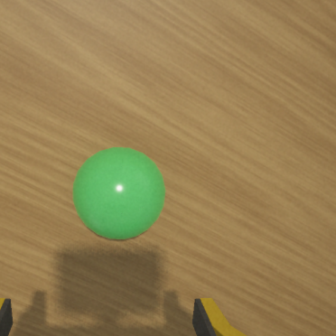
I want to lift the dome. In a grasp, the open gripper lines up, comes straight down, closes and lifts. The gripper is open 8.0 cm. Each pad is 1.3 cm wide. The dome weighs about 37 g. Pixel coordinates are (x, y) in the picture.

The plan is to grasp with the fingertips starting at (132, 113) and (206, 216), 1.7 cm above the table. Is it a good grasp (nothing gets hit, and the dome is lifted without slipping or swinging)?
No
